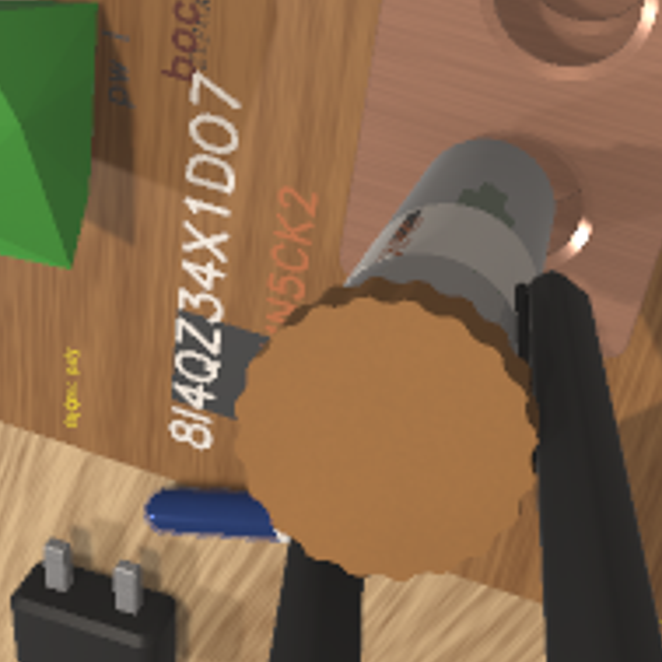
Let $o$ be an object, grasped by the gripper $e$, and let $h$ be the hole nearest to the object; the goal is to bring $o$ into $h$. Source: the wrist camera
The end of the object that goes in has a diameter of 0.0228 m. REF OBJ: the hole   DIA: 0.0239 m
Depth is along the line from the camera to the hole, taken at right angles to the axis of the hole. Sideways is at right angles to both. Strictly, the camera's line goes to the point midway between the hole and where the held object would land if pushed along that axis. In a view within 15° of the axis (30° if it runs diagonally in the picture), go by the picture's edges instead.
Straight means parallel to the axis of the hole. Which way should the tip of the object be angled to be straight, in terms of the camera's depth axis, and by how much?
Toward the camera, 16°
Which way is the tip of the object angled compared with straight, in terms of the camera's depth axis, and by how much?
Away from the camera, 16°
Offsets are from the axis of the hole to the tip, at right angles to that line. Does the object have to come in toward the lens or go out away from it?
out
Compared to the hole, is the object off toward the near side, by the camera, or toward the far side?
Toward the near side, 2.5 mm.
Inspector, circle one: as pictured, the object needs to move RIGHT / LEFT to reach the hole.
Right
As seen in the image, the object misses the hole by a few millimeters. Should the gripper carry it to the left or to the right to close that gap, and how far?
To the right, 4.1 mm
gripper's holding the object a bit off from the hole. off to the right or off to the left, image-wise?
to the left
